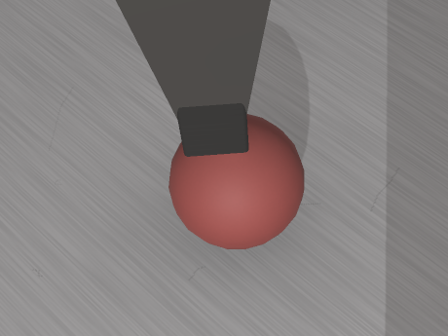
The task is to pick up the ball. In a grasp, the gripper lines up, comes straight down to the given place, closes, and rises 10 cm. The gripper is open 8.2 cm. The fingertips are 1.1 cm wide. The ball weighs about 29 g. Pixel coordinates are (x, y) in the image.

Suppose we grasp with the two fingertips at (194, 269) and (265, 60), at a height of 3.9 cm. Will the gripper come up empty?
Yes.
